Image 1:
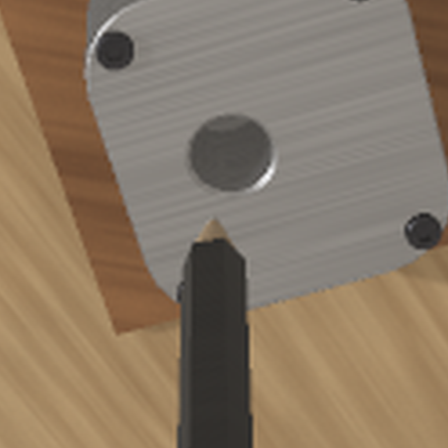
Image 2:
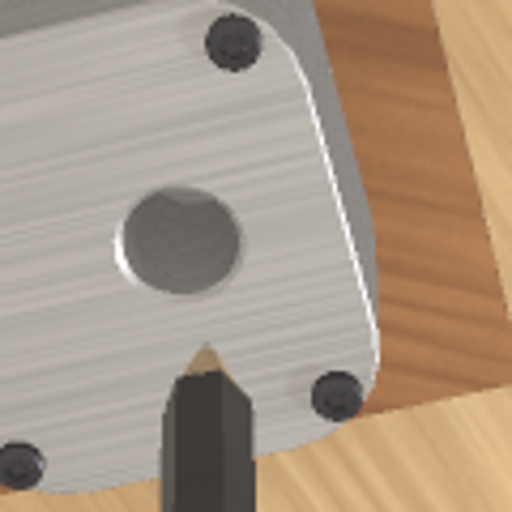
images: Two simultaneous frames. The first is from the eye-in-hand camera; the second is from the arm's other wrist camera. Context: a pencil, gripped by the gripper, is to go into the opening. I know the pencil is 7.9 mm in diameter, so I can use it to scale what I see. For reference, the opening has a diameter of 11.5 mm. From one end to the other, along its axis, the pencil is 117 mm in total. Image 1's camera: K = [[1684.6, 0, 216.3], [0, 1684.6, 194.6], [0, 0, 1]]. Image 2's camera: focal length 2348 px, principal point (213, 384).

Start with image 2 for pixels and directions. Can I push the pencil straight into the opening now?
No. Tilt the pencil's rear end 3° left and 2° farther from the camera, pivoting on its leading end. Shift the pencil 4 mm left. Then guide it straight in.
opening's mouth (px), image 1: (231, 156)
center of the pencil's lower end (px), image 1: (213, 217)
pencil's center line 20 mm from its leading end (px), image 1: (214, 299)
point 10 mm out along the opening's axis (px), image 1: (236, 187)
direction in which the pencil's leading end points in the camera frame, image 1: [0.00, -0.47, 0.88]
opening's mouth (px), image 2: (179, 245)
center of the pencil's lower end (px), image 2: (206, 345)
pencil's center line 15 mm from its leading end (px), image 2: (207, 426)
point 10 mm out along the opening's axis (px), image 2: (173, 293)
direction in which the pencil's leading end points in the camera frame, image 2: [0.00, -0.47, 0.88]
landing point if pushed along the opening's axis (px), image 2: (216, 249)
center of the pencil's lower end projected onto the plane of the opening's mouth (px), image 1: (205, 154)
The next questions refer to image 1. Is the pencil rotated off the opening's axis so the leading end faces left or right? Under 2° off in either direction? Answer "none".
right
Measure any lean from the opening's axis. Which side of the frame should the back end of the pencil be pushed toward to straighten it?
Right
